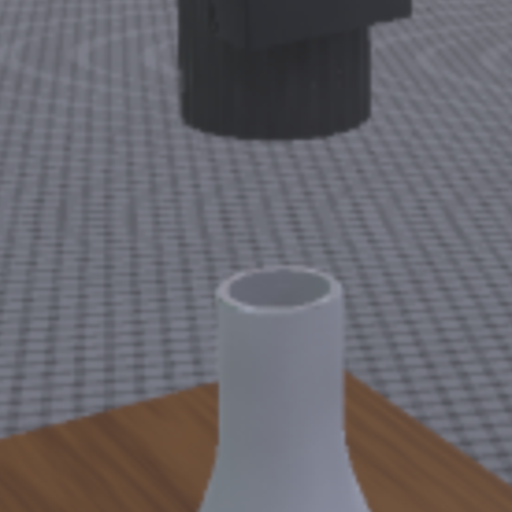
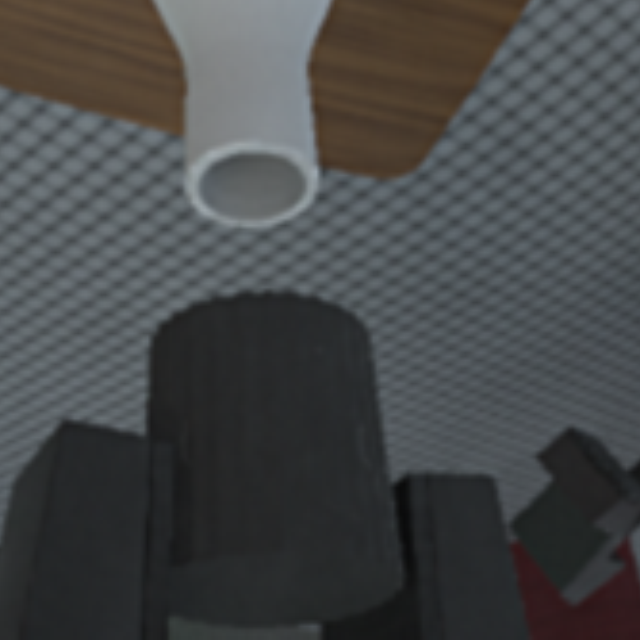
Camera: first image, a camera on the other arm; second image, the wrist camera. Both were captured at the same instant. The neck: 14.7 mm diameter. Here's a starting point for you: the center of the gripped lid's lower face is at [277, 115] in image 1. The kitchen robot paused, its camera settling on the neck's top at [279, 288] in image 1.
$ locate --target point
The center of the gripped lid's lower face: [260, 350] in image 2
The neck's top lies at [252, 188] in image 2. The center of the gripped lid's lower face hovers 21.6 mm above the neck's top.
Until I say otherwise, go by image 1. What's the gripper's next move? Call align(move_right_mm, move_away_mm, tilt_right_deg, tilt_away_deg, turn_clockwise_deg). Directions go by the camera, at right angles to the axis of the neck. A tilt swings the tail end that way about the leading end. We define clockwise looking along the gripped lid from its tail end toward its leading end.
align(0.0, 0.0, 0, 0, 0)
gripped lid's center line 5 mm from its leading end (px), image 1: [276, 73]
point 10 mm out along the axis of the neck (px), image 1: [278, 209]
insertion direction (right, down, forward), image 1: [-0.04, 0.96, 0.28]
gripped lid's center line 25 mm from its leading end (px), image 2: [272, 586]
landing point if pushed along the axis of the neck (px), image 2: [252, 188]
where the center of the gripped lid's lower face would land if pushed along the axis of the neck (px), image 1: [279, 288]
